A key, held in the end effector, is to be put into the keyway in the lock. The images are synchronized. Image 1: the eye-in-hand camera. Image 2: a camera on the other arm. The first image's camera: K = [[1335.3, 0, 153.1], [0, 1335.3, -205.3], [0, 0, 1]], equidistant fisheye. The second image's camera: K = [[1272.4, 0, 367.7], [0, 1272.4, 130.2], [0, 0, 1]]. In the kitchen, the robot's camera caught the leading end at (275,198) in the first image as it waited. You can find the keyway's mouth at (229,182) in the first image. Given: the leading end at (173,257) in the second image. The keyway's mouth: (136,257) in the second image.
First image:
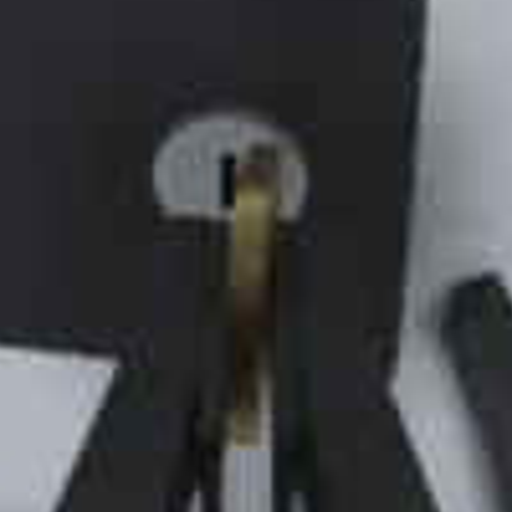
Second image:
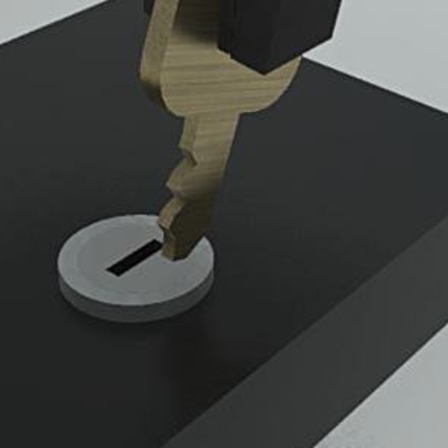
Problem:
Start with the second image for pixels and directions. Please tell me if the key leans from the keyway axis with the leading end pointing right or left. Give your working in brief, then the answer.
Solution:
Leading end at (173,257)
20 mm back along its center line: (216,98)
If it were straight, that would be at (173,109)
The difference has a component of 44.4 px right
At about 9.0 px/mm, that's 44.4 / 9.0 = 4.9 mm
Its tail end leans asin(4.9 / 20) = 14° that way, so its leading end points left
Answer: Left

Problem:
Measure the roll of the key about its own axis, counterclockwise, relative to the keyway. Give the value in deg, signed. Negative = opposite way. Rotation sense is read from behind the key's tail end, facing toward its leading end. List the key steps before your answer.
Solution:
Across its leading end, its midline runs from (167,253) to (179,260)
Matched to the keyway, that would run from (167,253) to (179,260)
So it's rolled about 0°
Answer: 0

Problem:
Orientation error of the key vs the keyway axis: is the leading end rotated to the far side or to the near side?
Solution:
Near side

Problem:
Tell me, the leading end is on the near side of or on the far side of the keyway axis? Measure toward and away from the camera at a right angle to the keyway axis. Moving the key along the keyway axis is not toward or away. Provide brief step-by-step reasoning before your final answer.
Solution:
The second image: leading end at (173,257), keyway at (136,257)
The first image: leading end at (275,198), keyway at (229,182)
Let g be the gap along the axis, d the offset away from the second image's camera, and s the offset to the right in the second image
s ≈ 4.4 mm
In the second image it looks -0.1 mm out along the axis: 0.81 g + 0.58 d - 0.01 s = -0.1
In the first image it looks 0.7 mm out along the axis: 0.59 g - 0.48 d - 0.65 s = 0.7
Solving: g = 2.8 mm, d = -4.0 mm
Answer: Near side

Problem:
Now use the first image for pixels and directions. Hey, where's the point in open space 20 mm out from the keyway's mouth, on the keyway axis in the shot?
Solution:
(205,287)

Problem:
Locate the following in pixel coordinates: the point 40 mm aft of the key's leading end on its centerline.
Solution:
(246,322)

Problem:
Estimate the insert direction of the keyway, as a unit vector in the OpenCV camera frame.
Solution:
[0.18, -0.32, 0.93]

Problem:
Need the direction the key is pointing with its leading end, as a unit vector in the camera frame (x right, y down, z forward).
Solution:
[0.15, 0.01, 0.99]

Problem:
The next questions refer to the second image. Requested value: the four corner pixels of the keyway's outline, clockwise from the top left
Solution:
(104,270), (154,239), (167,245), (118,277)

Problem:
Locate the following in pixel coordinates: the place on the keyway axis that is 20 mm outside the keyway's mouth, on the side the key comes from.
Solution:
(133,113)

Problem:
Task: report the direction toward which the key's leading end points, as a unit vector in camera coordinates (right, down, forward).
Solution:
[-0.28, 0.93, 0.24]

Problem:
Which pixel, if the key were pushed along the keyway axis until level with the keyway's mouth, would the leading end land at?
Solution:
(173,276)

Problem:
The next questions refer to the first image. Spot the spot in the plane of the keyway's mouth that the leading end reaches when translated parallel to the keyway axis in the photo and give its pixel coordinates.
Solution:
(277,185)
